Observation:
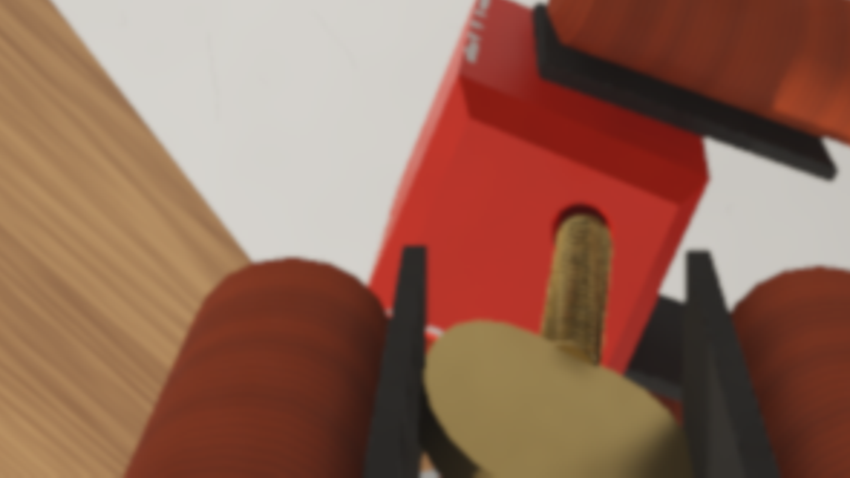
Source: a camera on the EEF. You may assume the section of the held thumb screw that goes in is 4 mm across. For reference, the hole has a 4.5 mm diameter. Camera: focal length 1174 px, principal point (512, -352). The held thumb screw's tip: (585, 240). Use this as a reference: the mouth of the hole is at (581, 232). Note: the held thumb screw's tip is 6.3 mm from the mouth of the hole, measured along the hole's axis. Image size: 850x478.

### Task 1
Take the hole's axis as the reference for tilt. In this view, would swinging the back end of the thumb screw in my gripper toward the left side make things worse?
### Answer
Yes

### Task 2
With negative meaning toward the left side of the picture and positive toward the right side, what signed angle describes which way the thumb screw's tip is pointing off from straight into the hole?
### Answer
+4°
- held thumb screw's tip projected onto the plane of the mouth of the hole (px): (586, 191)
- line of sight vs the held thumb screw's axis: 31°
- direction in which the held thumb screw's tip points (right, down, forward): [0.14, -0.06, 0.99]

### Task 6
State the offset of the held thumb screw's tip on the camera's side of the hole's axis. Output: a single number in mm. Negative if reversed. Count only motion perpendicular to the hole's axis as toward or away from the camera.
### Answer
3
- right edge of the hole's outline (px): (610, 233)

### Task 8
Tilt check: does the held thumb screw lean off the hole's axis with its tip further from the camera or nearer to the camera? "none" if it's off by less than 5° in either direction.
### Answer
none
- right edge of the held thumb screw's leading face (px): (613, 243)
